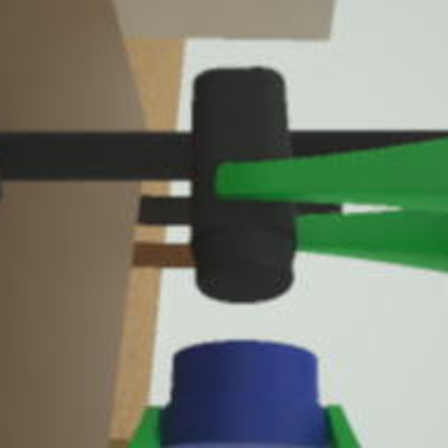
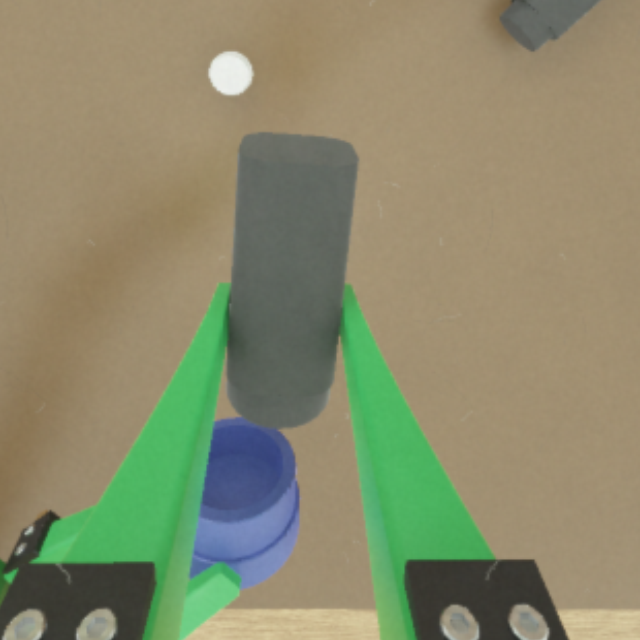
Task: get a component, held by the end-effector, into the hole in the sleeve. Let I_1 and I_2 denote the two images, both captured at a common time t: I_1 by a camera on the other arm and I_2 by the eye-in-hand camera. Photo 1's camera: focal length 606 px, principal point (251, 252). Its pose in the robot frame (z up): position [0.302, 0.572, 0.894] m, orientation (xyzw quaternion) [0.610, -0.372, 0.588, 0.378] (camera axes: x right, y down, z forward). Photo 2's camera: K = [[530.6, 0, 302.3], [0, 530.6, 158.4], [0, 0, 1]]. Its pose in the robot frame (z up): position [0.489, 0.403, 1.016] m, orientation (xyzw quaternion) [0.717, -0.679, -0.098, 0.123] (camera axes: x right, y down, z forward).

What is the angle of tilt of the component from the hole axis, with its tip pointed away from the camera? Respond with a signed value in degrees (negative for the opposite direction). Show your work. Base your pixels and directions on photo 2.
If it were straight, the component would be seen about 49° from end-on
It's seen about 52° from end-on
Its tail end leans 52 - 49 = 3° away from the camera, so its tip points toward the camera
Answer: -3
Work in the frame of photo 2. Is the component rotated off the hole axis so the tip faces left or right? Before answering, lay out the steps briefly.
Tip at (277, 392)
50 mm back along its center line: (290, 236)
If it were straight, that would be at (279, 239)
The difference has a component of 11.9 px right
At about 3.68 px/mm, that's 11.9 / 3.68 = 3.2 mm
Its tail end leans asin(3.2 / 50) = 4° that way, so its tip points left
Answer: Left
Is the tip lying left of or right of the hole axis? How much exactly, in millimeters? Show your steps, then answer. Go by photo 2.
Tip at (277, 392), hole at (233, 463)
Gap along the axis ≈ 25.9 mm
Pushed straight in, it lands at (277, 461)
Its miss has a component of 44.0 px right
Scale that way ≈ 3.24 px/mm
Offset = 44.0 / 3.24 = 13.6 mm
Answer: Right, 13.6 mm
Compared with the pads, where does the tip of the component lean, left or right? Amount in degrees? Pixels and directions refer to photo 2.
Left, 4 deg
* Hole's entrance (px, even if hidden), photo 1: (245, 358)
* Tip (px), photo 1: (245, 286)
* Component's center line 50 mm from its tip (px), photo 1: (240, 153)
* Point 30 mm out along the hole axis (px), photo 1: (246, 256)
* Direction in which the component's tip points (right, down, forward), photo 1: [0.03, 0.89, -0.46]
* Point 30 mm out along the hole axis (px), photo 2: (231, 383)
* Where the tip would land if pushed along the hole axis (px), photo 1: (243, 370)
